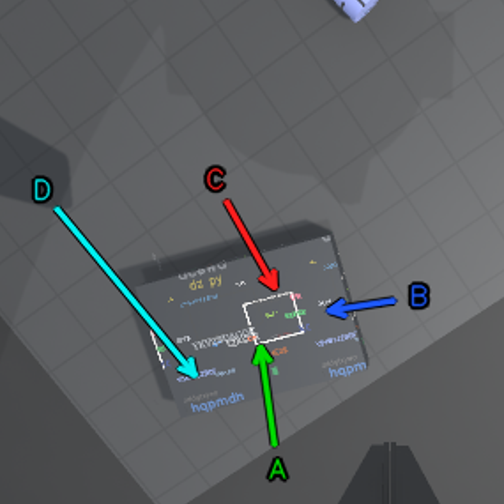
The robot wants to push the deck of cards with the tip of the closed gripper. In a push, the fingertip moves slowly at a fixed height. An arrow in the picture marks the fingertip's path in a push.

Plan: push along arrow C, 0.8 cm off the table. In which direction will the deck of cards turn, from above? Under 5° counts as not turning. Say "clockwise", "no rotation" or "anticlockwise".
clockwise
